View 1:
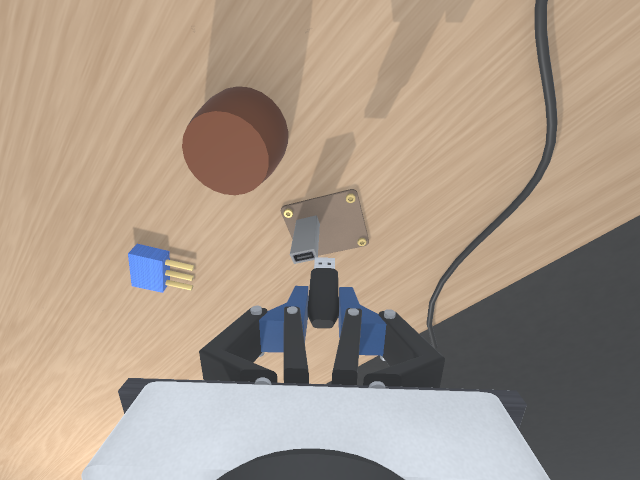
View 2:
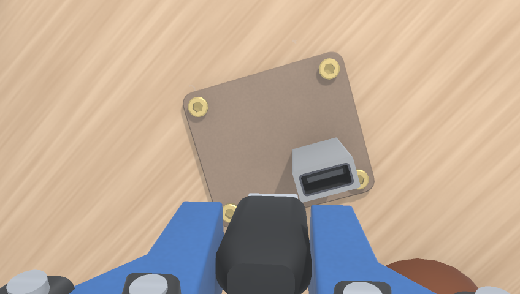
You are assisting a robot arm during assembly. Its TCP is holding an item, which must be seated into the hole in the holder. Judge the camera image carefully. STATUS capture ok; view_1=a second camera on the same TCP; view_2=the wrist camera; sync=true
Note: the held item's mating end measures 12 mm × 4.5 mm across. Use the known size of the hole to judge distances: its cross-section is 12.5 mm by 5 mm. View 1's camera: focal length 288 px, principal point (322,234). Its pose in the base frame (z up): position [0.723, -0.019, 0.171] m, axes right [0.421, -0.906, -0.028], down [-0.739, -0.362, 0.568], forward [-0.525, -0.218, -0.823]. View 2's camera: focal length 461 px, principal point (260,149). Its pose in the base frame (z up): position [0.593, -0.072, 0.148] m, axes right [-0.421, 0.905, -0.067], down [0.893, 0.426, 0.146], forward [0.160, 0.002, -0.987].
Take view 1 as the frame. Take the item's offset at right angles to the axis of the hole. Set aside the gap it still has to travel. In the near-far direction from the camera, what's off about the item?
It's too near the camera.
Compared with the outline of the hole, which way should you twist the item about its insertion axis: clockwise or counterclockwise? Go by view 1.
Twist it counterclockwise.
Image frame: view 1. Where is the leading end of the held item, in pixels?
(324,260)
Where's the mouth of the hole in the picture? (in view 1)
(303,256)
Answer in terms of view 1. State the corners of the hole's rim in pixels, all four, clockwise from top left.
(293,255), (311,251), (314,257), (295,261)
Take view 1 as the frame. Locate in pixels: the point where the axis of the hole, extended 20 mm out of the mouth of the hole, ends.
(300,278)
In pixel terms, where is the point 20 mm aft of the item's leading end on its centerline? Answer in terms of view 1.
(324,284)
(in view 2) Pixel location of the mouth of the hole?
(326,179)
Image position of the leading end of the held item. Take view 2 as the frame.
(273,202)
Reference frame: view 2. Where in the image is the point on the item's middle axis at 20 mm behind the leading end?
(269,228)
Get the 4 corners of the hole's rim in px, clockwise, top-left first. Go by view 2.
(300,176), (347,164), (352,182), (305,194)
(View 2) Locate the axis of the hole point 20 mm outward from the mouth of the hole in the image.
(333,199)
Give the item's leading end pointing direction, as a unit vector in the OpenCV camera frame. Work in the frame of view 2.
[0.07, -0.15, 0.99]
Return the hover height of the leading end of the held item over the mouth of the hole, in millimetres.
8.2
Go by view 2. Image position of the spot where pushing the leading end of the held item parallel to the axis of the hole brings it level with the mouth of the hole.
(274,194)
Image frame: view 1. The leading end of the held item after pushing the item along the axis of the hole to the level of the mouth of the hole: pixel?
(325,251)
